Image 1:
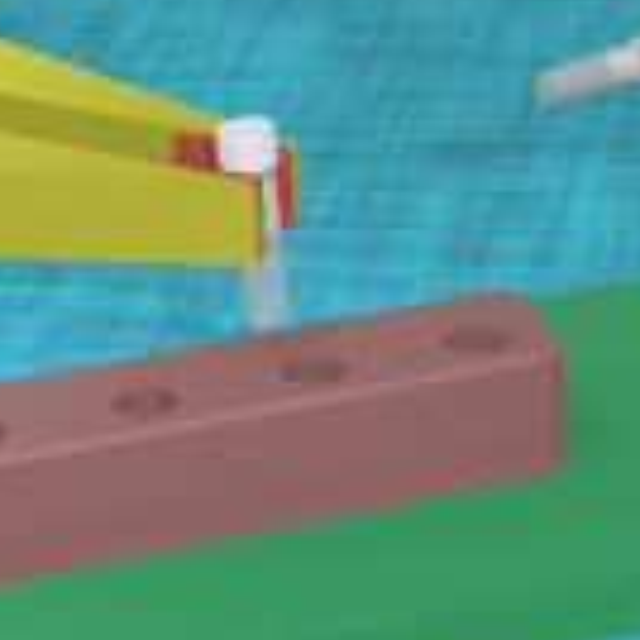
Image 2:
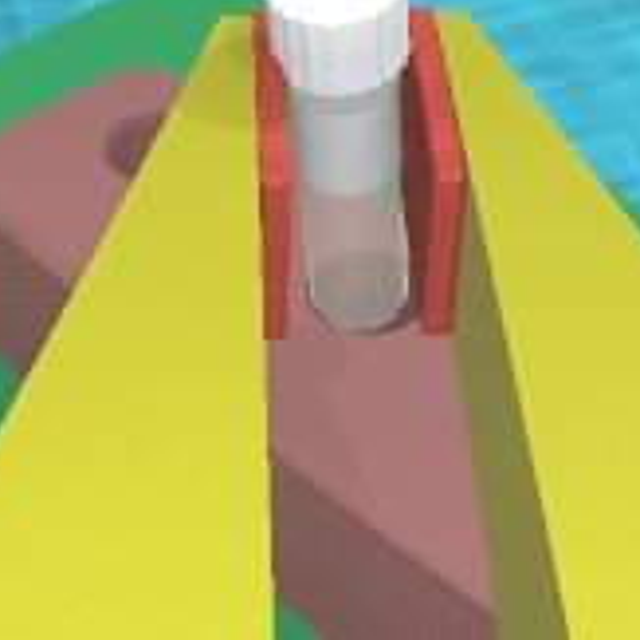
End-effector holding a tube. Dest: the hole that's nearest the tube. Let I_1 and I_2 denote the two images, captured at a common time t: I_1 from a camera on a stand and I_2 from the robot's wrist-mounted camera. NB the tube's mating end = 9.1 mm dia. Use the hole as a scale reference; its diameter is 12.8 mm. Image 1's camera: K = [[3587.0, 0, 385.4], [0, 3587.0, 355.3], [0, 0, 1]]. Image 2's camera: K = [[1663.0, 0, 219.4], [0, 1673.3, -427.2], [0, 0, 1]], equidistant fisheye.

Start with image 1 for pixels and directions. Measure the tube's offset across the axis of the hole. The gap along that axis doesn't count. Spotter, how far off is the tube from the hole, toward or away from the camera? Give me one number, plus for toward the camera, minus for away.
-5.8 mm
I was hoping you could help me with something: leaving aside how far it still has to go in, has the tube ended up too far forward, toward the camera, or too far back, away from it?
back
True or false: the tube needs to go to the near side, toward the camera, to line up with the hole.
True
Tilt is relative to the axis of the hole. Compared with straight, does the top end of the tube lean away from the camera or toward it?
away
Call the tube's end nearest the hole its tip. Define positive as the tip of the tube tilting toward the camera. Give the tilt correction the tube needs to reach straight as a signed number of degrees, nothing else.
-6
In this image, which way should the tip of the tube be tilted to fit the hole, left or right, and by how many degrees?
Left, 3 degrees
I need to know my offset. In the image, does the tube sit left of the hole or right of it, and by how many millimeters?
Left of it, 8.1 mm
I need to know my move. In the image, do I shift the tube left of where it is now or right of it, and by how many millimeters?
Right of it, 8.1 mm
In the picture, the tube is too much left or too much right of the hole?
Too much left
